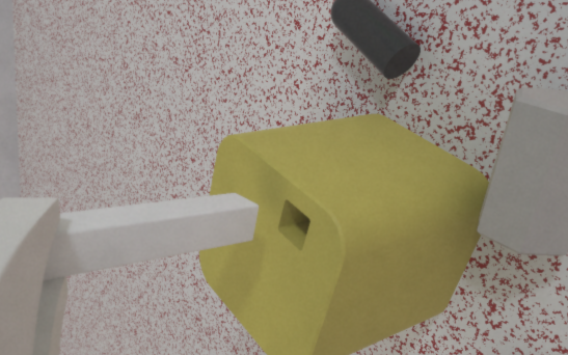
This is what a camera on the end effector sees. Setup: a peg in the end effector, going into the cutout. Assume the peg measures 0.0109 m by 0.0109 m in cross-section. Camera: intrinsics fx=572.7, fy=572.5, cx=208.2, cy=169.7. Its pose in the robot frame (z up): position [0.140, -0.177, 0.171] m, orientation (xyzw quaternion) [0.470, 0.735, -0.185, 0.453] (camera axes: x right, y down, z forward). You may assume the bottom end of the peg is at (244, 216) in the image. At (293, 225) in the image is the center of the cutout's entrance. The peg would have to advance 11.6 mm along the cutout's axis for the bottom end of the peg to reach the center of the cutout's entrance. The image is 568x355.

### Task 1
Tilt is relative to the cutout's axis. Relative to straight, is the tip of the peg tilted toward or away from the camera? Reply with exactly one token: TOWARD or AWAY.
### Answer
AWAY

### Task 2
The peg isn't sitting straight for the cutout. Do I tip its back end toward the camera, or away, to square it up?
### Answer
Away

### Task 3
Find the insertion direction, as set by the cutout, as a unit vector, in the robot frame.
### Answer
[0.00, 0.00, -1.00]

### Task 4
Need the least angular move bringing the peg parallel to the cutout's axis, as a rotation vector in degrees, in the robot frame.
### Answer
[4, 8, 0]

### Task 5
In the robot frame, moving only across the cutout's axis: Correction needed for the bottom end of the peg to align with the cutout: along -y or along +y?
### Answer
+y

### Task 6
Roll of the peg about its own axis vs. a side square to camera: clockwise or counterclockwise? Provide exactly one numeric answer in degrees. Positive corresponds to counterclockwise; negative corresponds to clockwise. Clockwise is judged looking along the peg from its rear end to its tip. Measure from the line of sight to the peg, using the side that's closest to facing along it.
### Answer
-27

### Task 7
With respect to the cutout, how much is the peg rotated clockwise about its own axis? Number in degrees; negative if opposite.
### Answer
-11

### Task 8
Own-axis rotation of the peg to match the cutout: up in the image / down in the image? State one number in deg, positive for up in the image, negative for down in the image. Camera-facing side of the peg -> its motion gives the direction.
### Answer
-11

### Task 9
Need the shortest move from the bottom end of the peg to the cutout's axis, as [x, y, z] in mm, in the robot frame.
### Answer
[0.4, 8.3, 0.0]

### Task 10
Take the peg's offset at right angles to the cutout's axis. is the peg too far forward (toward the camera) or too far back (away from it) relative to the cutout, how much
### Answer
too far back, 5.8 mm

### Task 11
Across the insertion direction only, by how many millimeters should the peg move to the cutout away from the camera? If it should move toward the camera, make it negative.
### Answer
-5.8 mm

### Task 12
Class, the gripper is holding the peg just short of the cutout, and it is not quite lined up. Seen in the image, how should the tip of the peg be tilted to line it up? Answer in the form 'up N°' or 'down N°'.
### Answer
up 3°

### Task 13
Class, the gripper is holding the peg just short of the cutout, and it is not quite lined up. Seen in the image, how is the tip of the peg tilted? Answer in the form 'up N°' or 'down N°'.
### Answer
down 3°
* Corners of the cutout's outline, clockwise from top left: (285, 198), (311, 219), (301, 252), (277, 229)
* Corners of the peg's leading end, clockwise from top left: (236, 195), (258, 206), (252, 237), (231, 225)
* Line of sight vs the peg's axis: 48 deg
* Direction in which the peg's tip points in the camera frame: [0.77, -0.06, 0.63]
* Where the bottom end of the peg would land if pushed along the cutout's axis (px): (276, 208)
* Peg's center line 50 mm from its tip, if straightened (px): (76, 256)
